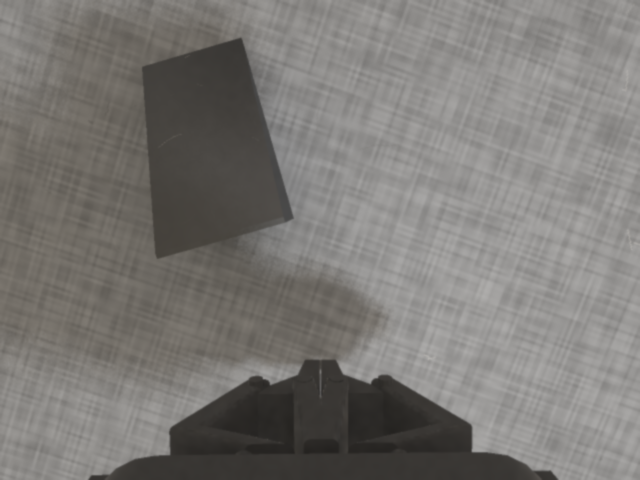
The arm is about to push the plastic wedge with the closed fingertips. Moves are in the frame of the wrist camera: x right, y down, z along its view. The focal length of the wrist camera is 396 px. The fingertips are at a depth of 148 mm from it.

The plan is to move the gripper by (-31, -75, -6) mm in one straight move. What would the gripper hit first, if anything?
The plastic wedge
